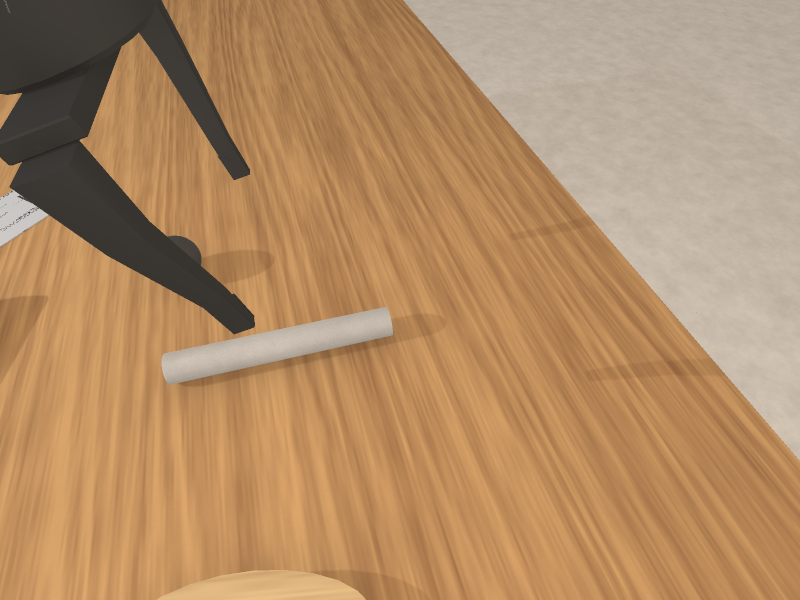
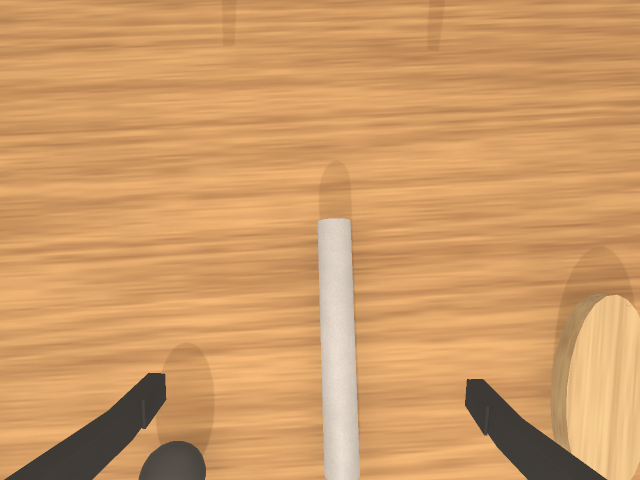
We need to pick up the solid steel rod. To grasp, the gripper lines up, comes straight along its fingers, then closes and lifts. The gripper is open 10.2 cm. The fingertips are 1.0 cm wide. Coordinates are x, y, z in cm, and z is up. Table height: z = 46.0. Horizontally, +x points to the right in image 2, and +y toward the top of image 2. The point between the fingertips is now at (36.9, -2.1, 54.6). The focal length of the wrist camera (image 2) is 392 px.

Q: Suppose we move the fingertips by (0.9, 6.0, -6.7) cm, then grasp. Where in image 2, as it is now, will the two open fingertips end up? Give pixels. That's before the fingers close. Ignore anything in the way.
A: (237, 237) and (430, 240)

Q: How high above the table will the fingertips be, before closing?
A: 1.9 cm

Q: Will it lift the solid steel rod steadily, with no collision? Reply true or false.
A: false

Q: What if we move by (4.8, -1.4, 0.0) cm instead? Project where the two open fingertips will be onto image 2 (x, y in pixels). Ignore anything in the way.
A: (305, 428) and (608, 434)

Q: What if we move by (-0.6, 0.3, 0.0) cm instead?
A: (147, 376) and (446, 382)
